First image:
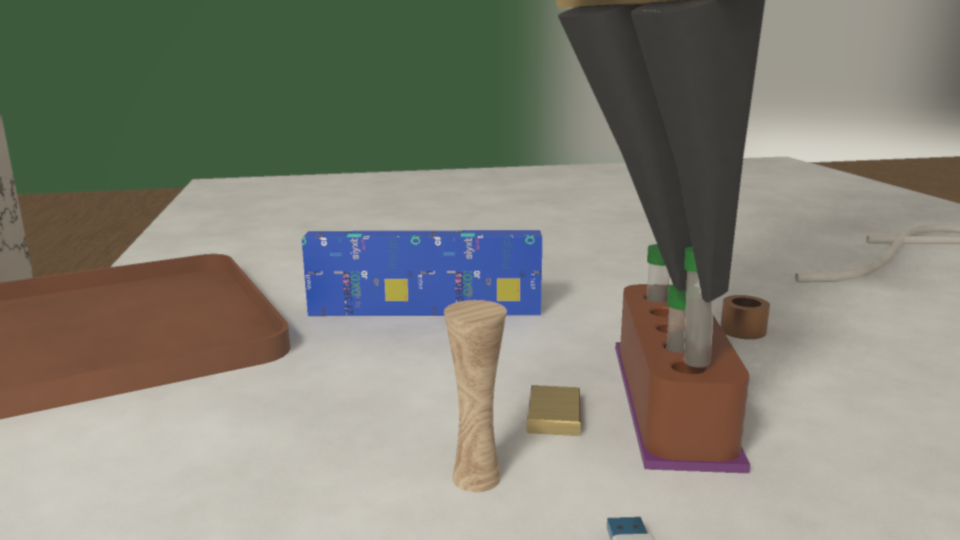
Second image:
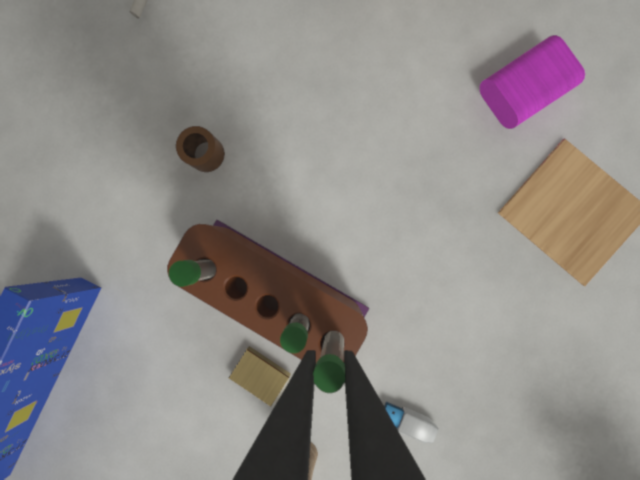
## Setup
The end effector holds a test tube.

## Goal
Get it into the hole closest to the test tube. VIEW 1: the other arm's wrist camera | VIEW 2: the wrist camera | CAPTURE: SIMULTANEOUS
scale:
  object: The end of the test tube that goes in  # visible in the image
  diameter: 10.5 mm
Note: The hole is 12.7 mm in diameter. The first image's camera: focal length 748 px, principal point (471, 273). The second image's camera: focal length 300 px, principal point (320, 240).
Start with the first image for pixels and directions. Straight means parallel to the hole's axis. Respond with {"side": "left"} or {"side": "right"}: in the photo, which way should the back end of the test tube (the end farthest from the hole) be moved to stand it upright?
{"side": "right"}
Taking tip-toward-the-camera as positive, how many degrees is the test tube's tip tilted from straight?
2.4 degrees
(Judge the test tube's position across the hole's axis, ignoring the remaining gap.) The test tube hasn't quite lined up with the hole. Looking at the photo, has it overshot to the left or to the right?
It has overshot to the right.
